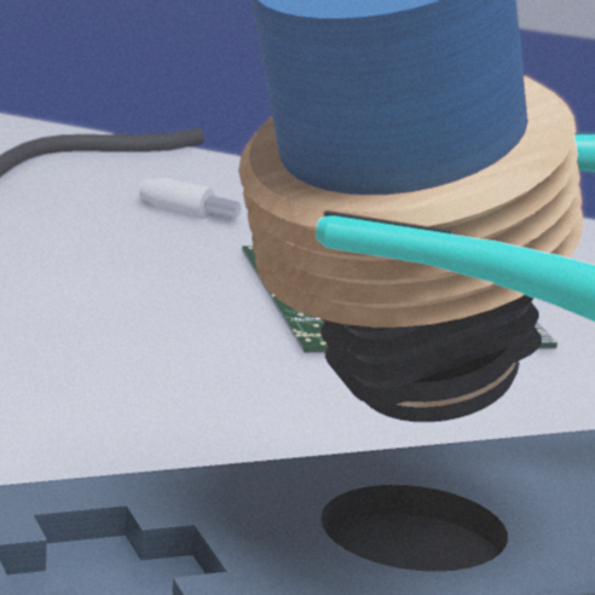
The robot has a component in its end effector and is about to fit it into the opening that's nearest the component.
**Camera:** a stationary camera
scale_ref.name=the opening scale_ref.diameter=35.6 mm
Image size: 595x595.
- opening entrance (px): [413, 526]
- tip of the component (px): [435, 375]
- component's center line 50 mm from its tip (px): [402, 140]
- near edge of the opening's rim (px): [408, 569]
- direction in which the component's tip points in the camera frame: [0.21, 0.83, 0.52]
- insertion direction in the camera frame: [-0.04, 0.93, 0.37]
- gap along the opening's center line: 30.1 mm
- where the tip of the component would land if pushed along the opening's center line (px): [419, 518]
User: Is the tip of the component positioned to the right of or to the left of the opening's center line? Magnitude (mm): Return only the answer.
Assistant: right, 0.9 mm
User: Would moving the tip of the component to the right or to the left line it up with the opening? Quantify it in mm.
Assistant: left, 0.9 mm
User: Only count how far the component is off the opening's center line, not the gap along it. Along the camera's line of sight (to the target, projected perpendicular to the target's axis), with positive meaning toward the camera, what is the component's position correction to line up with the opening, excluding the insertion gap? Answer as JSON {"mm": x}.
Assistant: {"mm": 3.5}
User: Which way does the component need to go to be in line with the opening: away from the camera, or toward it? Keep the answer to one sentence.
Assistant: It needs to go toward the camera.
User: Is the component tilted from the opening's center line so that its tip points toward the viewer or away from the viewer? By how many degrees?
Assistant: away, 14°
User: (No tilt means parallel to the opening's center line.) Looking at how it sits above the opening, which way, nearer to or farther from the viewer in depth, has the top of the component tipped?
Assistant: Toward the viewer
